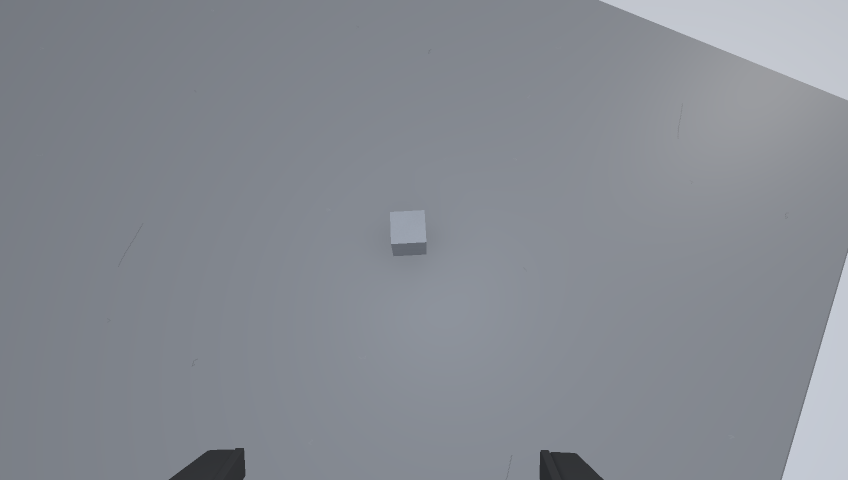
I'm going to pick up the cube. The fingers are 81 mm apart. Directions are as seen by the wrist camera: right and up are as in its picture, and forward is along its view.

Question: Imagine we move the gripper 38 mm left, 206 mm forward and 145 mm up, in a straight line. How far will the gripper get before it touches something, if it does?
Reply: All the way

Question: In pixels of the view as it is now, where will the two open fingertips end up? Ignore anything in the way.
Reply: (299, 120) and (414, 120)
